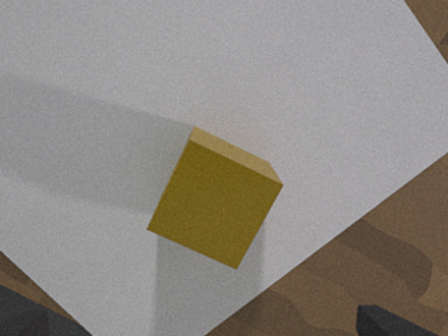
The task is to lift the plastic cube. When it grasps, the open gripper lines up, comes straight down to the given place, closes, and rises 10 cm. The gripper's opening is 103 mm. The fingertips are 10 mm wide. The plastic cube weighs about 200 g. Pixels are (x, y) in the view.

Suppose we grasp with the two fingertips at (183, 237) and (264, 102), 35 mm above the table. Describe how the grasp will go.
It's held firmly, and lifts cleanly.
